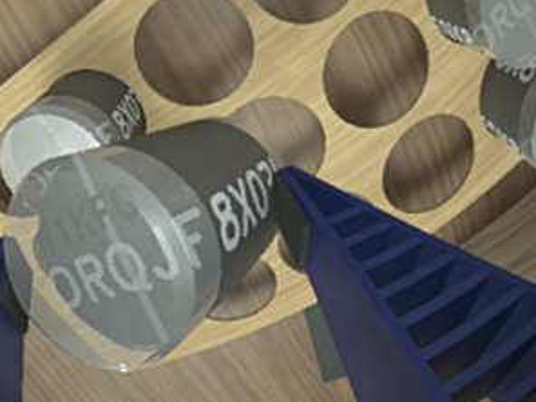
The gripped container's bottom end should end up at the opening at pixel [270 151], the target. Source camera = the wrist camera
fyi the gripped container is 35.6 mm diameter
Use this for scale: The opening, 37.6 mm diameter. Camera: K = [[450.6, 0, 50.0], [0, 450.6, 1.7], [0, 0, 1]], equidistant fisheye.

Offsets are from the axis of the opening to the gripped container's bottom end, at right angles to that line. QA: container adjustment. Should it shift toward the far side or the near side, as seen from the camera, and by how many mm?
Far side, 11.5 mm

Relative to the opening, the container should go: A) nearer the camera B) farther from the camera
B

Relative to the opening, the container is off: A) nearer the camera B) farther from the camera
A

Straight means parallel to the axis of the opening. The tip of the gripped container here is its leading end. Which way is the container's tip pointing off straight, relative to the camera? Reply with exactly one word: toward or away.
away

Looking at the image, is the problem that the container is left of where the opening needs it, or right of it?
It's left of it.

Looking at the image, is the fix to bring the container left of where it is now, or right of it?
The fix is to bring it right.

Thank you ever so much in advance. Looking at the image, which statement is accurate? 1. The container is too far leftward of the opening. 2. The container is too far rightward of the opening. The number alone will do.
1

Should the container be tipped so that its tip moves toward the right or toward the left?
Its tip should move toward the left.

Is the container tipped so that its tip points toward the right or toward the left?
Its tip points toward the right.
